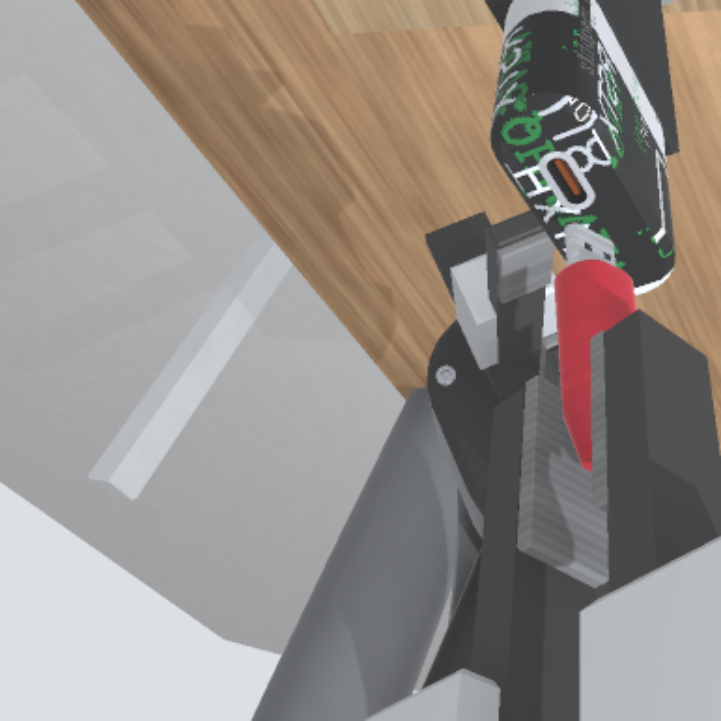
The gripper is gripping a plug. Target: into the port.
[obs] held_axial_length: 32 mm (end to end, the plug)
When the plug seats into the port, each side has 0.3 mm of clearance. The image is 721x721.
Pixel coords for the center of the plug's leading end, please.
(588, 235)
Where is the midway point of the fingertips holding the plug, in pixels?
(597, 376)
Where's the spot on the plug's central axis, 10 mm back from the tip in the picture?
(595, 299)
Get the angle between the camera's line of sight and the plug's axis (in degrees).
55
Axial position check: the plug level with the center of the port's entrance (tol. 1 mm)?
no
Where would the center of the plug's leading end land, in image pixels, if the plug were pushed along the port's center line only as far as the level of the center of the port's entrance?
(588, 200)
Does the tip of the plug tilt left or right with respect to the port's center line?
left
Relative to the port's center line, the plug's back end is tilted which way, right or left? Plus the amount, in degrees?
5° right
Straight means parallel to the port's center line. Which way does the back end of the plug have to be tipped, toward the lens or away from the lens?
Toward the lens
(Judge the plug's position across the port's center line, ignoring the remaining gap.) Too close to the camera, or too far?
Too far.
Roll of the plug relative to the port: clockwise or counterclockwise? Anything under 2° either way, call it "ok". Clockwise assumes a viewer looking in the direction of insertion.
counterclockwise
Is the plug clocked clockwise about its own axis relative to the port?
no
